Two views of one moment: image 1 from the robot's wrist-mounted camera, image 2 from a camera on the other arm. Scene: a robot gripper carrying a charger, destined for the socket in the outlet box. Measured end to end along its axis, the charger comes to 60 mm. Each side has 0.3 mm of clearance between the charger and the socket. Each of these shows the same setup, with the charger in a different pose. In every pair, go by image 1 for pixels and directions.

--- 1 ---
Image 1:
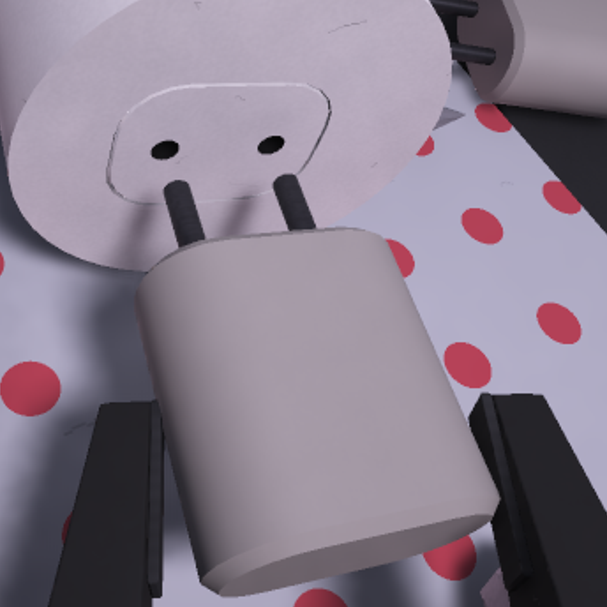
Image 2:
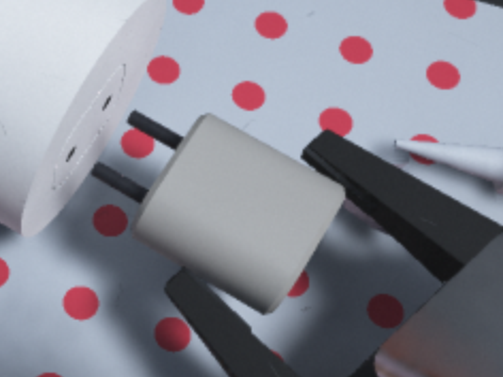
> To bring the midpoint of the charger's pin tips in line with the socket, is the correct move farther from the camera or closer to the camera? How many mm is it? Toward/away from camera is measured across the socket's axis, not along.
closer, 0.2 mm
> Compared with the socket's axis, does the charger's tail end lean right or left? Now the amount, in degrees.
0°
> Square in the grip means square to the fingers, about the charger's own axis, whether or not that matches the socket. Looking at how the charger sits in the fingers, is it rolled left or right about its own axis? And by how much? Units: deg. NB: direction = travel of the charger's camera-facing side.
right, 15°

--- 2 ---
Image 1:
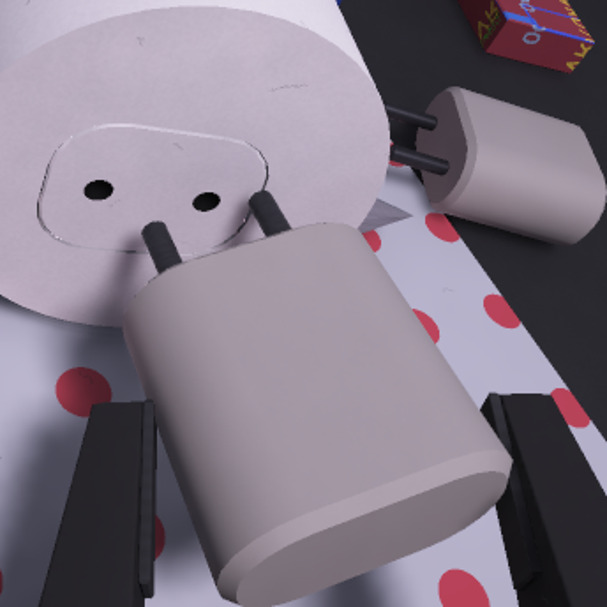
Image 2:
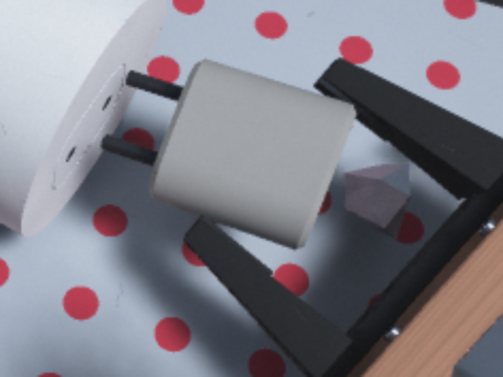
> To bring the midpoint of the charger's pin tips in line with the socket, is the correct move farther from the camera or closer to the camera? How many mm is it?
closer, 3.5 mm
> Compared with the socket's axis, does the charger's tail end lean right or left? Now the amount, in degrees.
right, 10°
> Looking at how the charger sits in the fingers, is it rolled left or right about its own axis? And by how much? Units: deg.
left, 1°

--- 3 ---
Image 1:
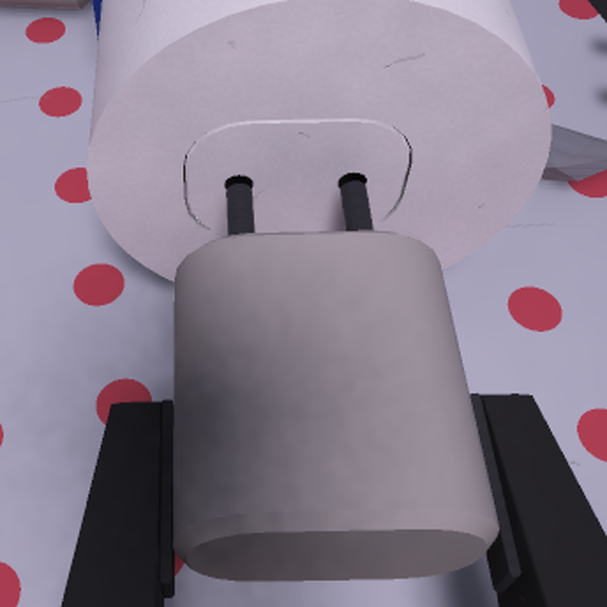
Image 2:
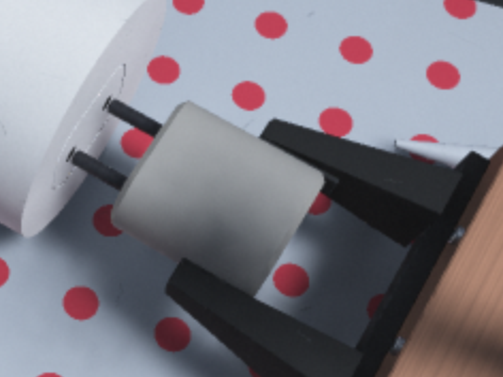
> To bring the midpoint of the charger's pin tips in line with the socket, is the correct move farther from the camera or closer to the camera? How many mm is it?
0.0 mm
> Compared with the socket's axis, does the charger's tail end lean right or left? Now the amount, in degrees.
0°
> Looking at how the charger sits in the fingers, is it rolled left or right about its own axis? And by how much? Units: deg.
0°

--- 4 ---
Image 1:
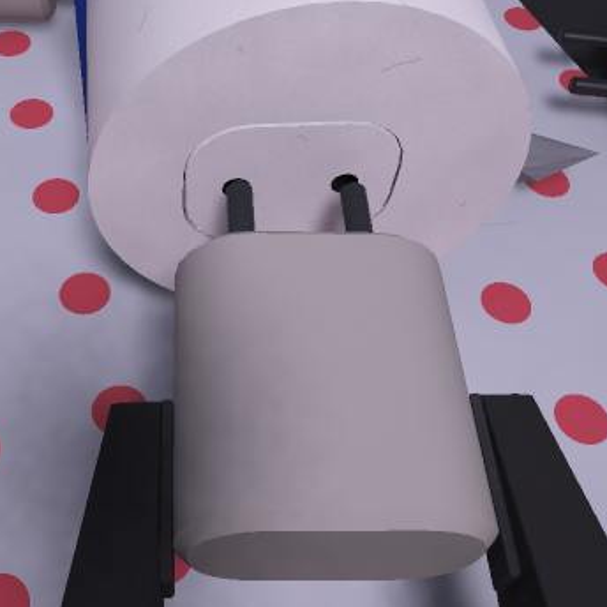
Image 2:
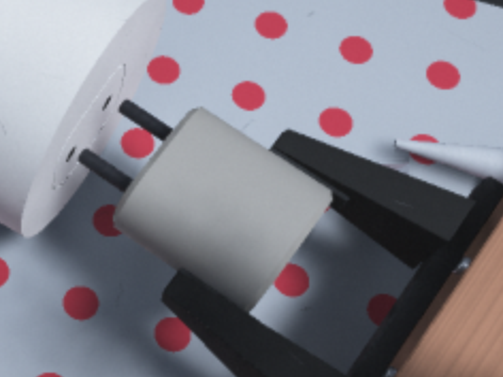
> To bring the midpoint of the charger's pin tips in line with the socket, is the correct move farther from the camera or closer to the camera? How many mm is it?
farther, 3.4 mm
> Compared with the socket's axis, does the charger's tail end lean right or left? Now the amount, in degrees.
left, 5°
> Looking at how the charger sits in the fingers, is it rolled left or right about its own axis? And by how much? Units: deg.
right, 3°

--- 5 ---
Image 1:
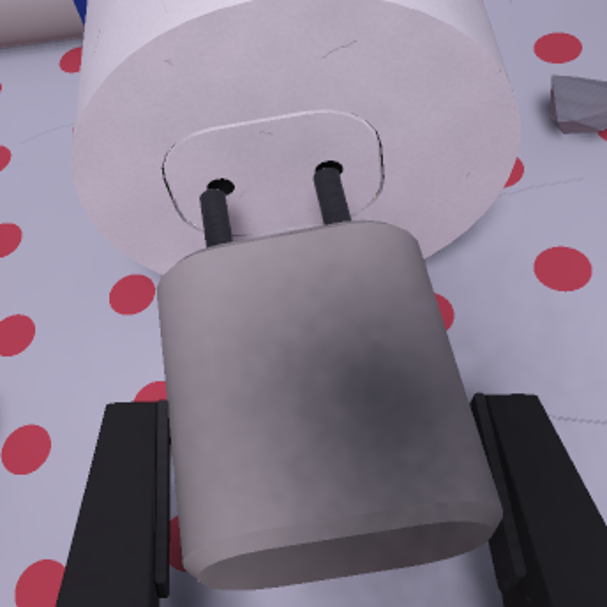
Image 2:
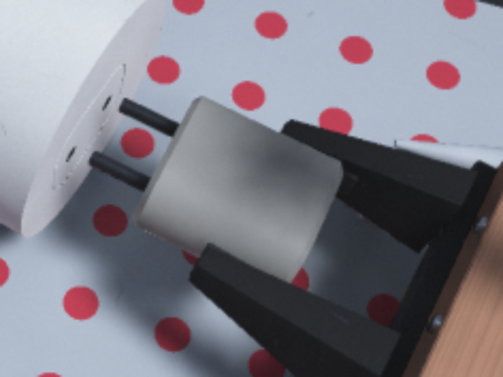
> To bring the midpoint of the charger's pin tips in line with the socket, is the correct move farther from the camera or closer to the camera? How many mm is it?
farther, 4.9 mm
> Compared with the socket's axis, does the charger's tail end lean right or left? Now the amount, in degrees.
right, 5°
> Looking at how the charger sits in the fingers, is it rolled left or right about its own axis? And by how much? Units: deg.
left, 8°

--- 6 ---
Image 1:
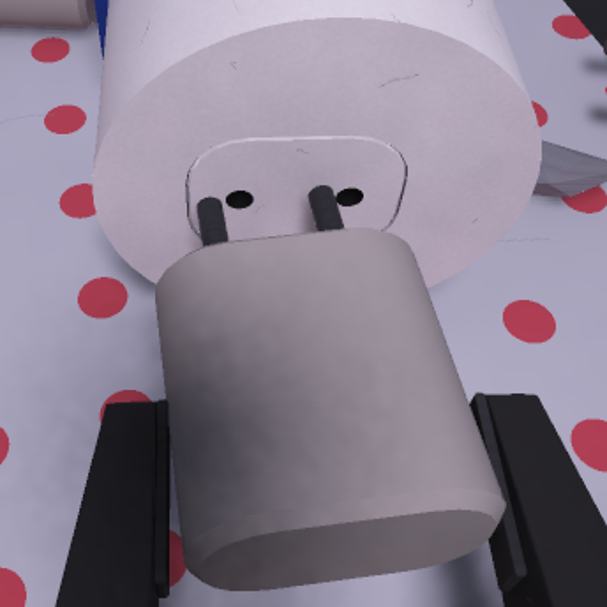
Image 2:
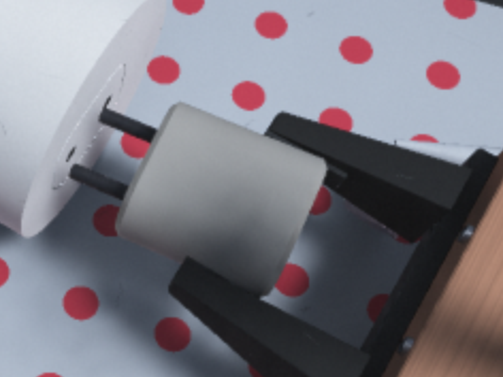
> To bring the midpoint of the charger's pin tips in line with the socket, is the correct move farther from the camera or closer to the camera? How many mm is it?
farther, 3.5 mm
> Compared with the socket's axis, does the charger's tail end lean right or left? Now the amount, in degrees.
right, 6°
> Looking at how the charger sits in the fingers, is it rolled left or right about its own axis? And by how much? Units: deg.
0°
